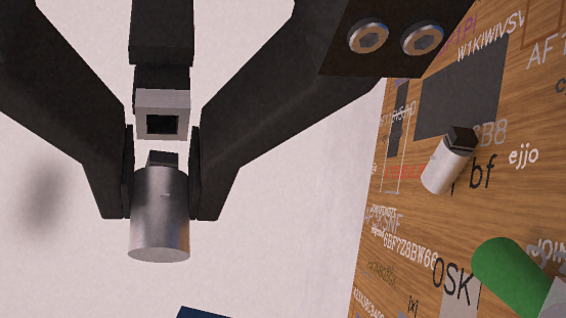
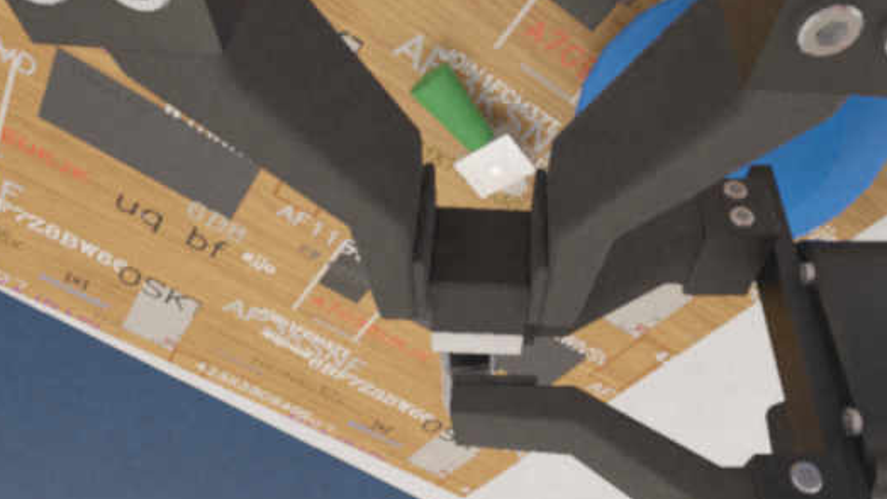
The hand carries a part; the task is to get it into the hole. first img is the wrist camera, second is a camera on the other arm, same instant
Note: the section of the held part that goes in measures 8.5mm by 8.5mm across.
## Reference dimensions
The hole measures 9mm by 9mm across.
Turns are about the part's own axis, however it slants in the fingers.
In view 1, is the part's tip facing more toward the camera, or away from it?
away

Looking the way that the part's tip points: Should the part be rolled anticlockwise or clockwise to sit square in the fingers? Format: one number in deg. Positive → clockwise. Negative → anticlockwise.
-10
